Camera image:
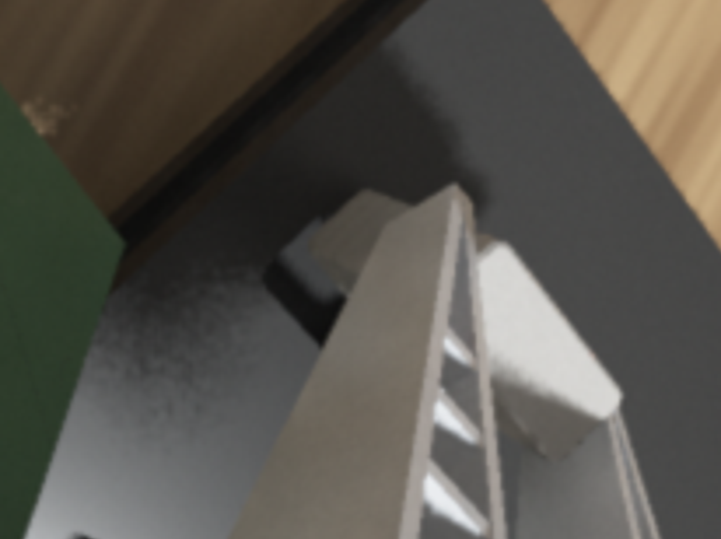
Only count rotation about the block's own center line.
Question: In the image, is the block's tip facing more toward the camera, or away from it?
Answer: away
